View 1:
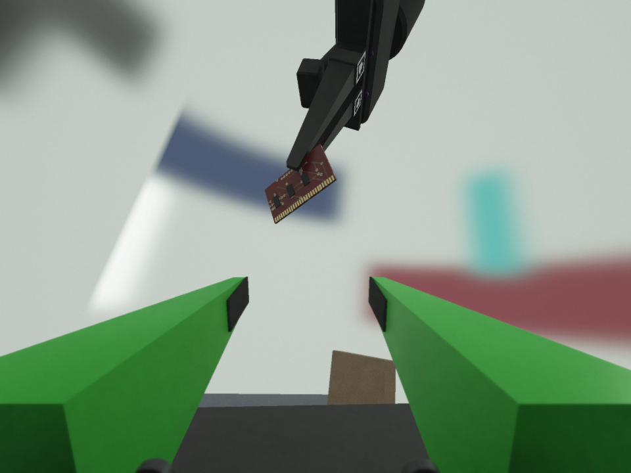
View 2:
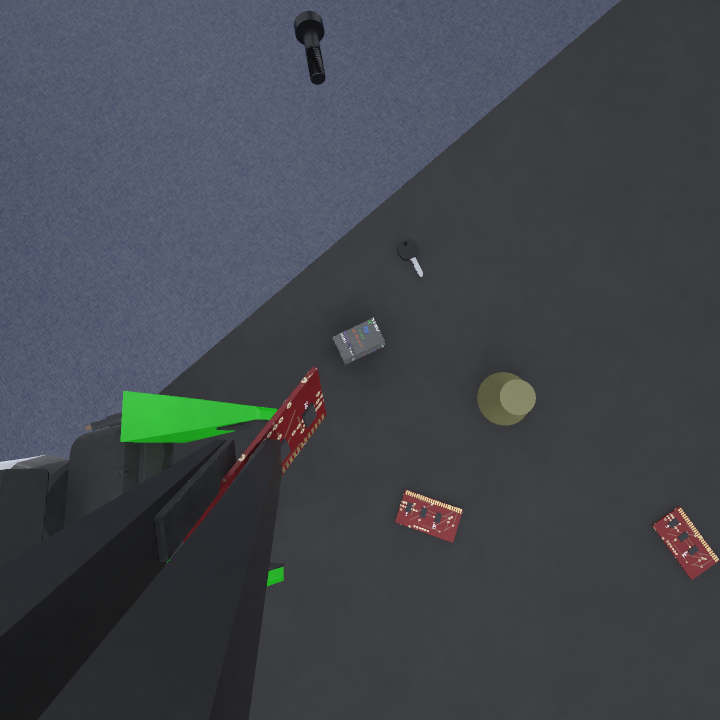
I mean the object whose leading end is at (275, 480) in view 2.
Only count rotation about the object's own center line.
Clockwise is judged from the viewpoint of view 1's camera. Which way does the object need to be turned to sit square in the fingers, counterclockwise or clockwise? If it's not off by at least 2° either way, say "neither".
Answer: clockwise
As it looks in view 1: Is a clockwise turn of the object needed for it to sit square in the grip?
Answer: yes
